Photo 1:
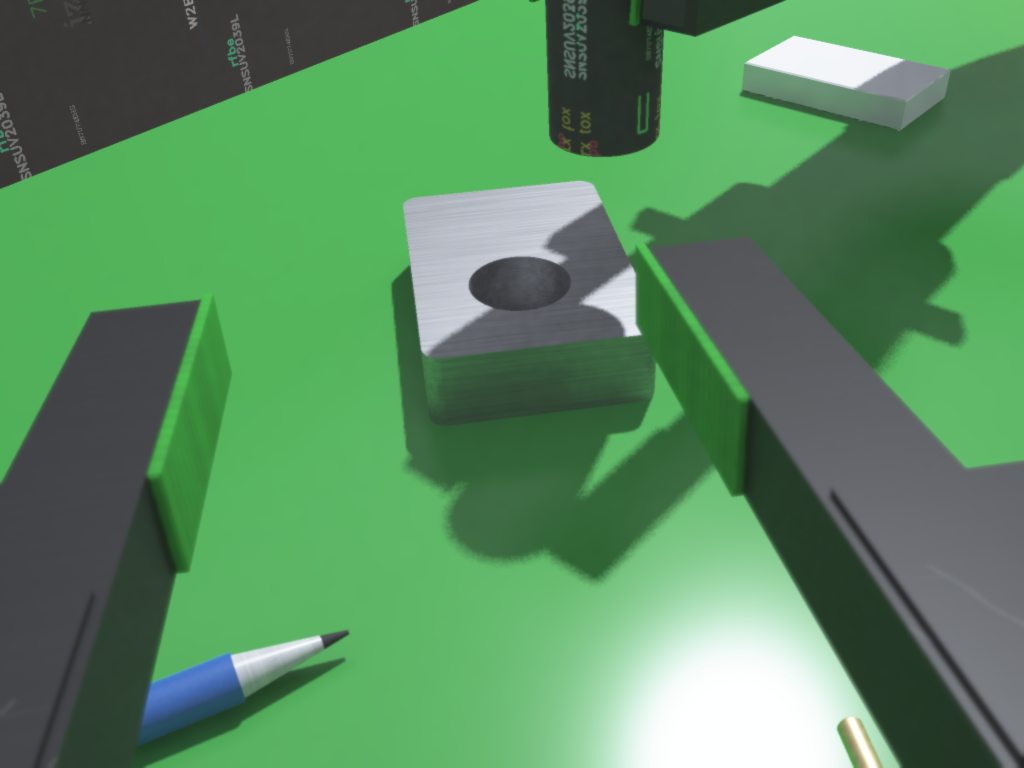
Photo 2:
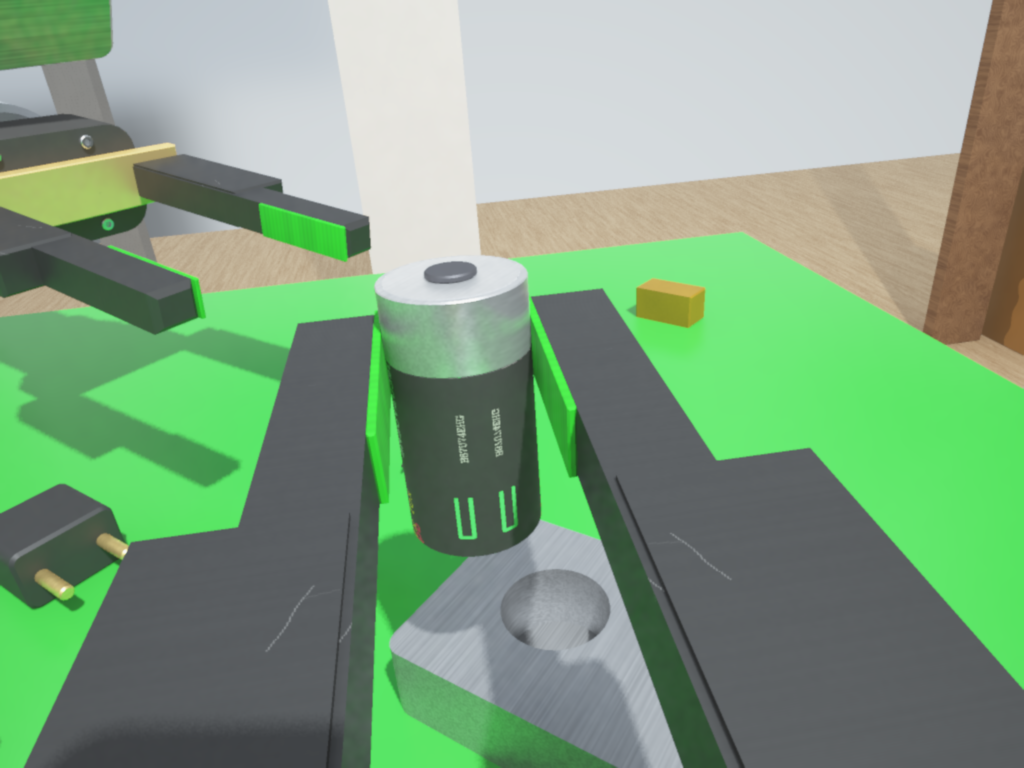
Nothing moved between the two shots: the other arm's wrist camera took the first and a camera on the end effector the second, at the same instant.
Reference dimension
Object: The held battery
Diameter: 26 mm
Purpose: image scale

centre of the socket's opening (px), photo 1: (519, 282)
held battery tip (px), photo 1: (604, 134)
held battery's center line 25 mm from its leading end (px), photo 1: (604, 27)
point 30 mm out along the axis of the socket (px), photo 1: (515, 177)
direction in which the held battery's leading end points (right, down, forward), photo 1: [0.05, 0.79, 0.62]
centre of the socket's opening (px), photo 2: (555, 606)
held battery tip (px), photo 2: (477, 515)
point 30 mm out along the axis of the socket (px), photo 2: (549, 508)
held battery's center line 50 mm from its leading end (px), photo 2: (450, 275)
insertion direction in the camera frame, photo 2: [0.07, 0.89, 0.45]
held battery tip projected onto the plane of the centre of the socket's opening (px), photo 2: (493, 660)
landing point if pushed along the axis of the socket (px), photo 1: (601, 281)
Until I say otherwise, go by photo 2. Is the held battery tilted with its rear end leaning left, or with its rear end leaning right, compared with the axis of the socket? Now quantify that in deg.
0°
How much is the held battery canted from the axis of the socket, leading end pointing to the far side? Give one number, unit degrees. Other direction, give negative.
-1
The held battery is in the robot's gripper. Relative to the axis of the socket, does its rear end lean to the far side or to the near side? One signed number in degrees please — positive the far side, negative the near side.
+1
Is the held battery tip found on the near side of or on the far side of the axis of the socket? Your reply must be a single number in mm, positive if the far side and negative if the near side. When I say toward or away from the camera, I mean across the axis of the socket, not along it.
-15
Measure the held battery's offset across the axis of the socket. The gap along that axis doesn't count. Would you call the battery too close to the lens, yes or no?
Yes
